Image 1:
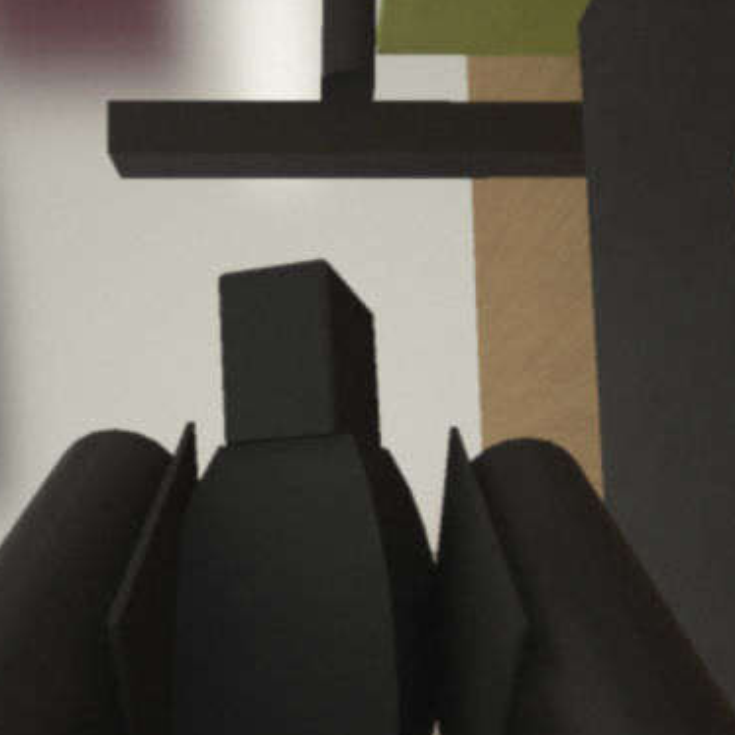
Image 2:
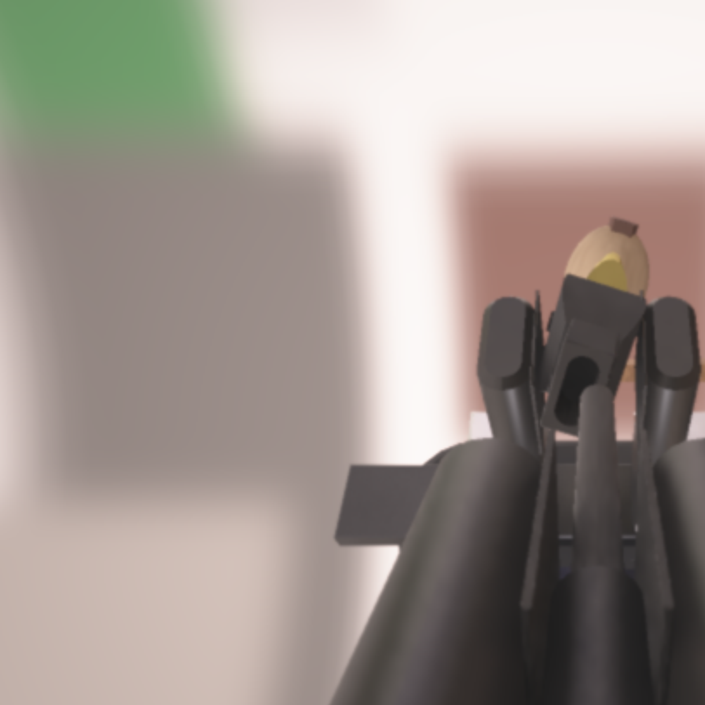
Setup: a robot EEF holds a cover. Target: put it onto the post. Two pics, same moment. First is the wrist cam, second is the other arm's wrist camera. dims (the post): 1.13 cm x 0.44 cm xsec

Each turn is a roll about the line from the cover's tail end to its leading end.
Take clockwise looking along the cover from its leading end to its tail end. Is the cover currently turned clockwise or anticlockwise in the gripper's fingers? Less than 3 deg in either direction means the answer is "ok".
clockwise
